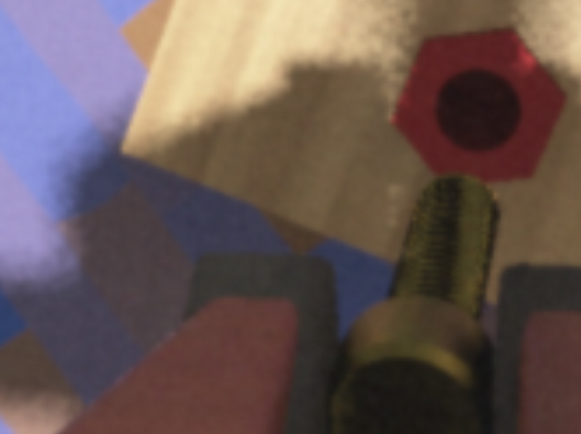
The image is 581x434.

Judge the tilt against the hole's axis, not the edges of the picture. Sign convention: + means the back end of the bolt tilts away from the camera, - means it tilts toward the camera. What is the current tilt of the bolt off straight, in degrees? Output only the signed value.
+5
